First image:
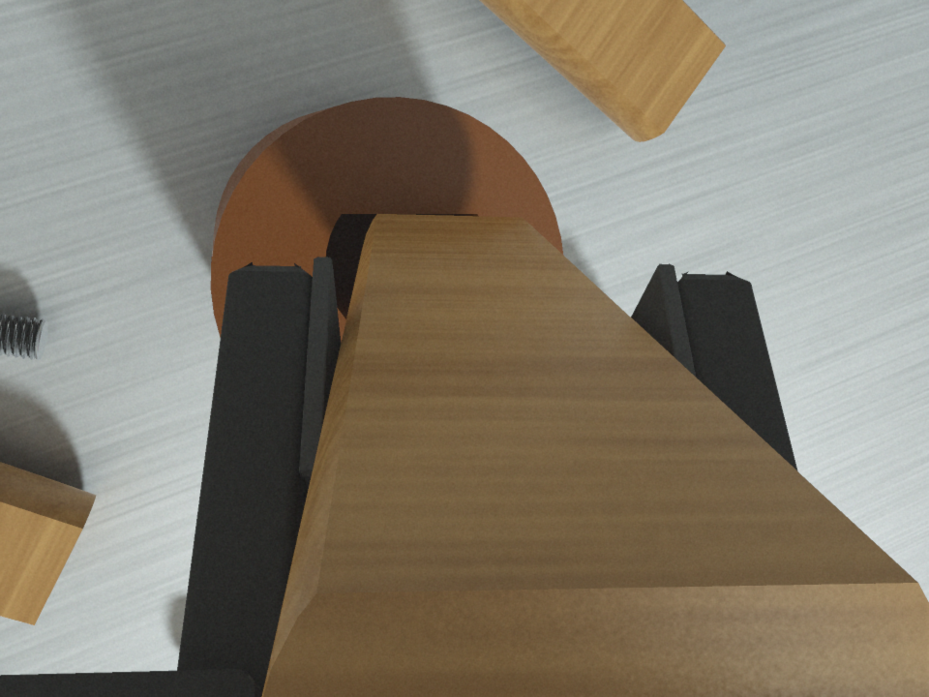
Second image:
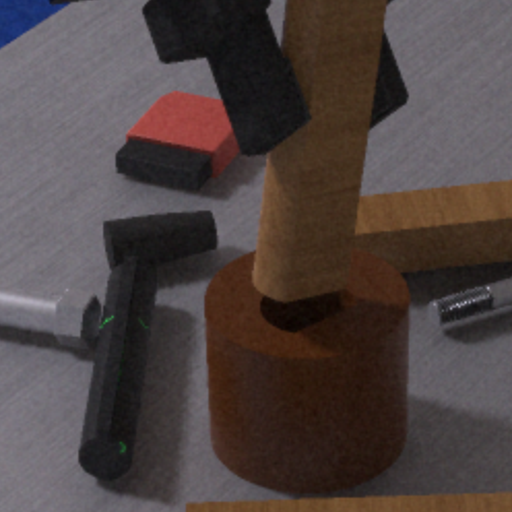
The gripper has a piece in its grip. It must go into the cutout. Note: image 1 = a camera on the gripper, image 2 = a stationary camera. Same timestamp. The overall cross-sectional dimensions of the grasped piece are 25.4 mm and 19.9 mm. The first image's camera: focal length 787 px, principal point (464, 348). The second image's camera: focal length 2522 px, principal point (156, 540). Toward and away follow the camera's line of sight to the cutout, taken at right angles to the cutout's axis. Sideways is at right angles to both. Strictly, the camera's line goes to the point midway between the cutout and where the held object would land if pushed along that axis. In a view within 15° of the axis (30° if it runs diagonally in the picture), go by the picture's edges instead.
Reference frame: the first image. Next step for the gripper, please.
Tilt the piece's rear end 8.6° up in the image and 8.6° away from the camera, pivoting on its tip. Shift the piece 2.8 mm down in the image and 2.6 mm towards the camera. Then guide it straight in.
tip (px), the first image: (448, 265)
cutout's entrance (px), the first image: (410, 264)
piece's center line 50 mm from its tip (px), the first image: (486, 383)
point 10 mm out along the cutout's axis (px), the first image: (426, 274)
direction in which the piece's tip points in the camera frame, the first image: [-0.08, -0.30, 0.95]
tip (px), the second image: (299, 284)
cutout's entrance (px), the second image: (308, 305)
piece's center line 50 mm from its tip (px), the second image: (322, 107)
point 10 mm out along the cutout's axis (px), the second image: (308, 275)
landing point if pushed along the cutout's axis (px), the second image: (300, 312)
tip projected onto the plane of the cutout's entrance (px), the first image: (433, 257)

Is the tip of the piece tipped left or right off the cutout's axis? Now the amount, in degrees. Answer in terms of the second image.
left, 7.5°

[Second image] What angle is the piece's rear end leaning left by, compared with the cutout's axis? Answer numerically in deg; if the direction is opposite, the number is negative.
-7.5

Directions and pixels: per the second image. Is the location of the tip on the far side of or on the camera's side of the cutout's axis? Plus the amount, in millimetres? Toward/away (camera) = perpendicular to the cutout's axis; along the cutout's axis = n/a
camera's side, 3.0 mm

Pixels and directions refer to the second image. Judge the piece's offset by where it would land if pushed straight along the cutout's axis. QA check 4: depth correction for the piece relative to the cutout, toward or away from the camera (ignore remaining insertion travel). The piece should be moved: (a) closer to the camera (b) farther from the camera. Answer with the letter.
b

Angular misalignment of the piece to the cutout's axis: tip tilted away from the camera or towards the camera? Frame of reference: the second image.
towards

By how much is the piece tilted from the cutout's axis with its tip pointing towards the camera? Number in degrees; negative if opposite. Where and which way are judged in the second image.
9.5
